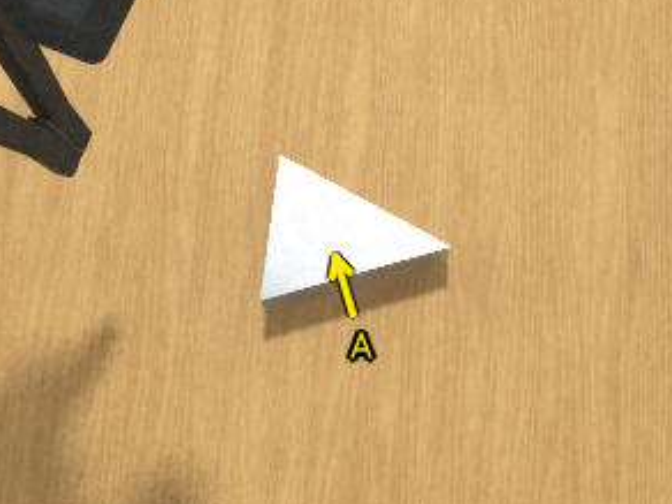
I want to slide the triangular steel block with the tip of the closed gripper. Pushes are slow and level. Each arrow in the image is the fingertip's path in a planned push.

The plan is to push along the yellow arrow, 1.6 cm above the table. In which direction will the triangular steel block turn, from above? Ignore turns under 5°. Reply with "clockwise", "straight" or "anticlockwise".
straight
